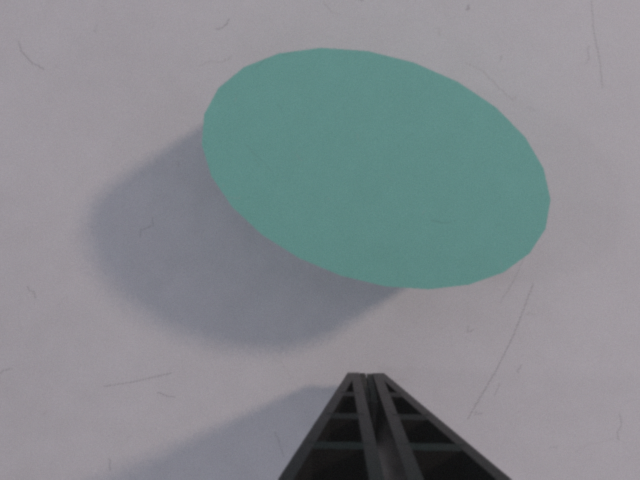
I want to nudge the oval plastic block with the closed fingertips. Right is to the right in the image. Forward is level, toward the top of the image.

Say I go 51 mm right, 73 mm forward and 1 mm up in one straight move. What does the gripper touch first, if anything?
The oval plastic block
